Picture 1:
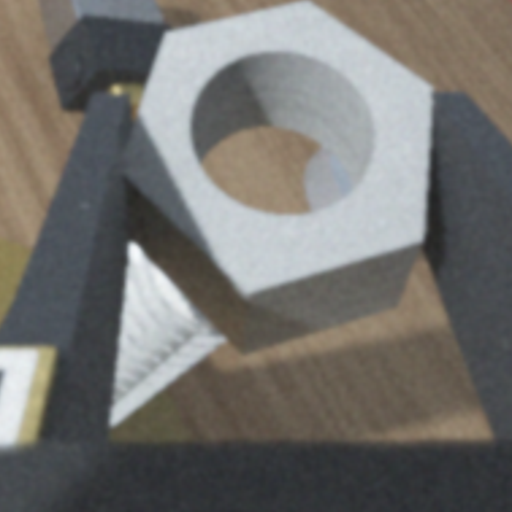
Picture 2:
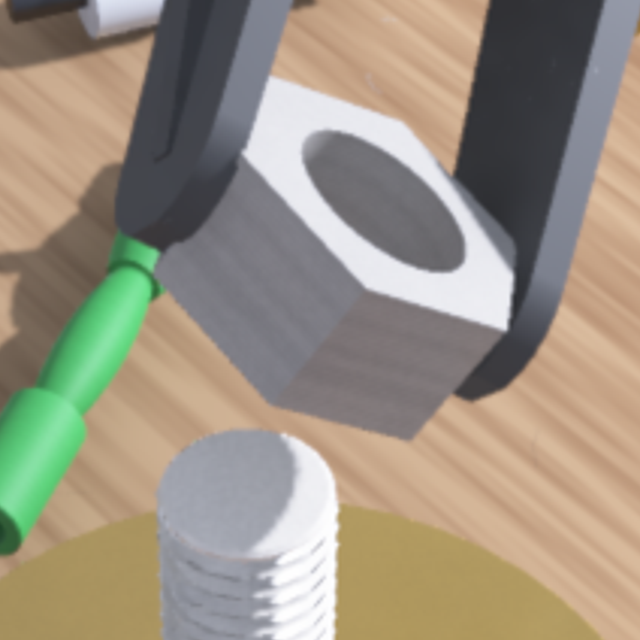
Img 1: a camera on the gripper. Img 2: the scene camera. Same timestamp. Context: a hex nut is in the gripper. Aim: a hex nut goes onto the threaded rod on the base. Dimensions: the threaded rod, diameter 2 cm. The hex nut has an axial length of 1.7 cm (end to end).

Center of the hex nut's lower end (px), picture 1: (273, 200)
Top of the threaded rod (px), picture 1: (210, 257)
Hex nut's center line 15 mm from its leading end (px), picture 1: (280, 136)
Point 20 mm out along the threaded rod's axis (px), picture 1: (295, 184)
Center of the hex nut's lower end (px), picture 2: (292, 315)
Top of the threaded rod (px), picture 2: (246, 489)
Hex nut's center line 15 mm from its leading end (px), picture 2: (373, 214)
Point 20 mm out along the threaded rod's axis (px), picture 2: (245, 357)
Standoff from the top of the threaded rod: 21.3 mm
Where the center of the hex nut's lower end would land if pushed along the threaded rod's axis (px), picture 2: (290, 456)
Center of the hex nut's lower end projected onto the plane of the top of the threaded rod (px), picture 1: (180, 279)
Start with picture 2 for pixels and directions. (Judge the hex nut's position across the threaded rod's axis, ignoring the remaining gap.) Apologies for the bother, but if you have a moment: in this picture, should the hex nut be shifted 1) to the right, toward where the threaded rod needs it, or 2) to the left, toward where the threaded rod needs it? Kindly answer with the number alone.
2
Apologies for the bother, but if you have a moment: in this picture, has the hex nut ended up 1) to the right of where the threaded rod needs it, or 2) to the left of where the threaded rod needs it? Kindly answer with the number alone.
1
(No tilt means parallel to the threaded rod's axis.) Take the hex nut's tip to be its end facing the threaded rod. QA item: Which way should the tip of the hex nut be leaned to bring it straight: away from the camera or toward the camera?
The tip should be leaned 9° away from the camera.
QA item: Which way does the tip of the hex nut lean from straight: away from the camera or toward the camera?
The tip leans 9° toward the camera.
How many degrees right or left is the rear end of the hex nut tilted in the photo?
33° right.
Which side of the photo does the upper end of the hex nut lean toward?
The right.
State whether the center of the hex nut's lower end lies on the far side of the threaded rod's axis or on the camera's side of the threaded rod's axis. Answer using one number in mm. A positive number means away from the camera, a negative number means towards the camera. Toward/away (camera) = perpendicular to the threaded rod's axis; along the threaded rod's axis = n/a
4.9
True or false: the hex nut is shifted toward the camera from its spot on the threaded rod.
False
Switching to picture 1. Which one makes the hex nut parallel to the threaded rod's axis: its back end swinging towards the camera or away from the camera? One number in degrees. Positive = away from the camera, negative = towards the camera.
30
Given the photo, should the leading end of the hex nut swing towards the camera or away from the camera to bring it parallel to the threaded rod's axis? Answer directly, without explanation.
Towards
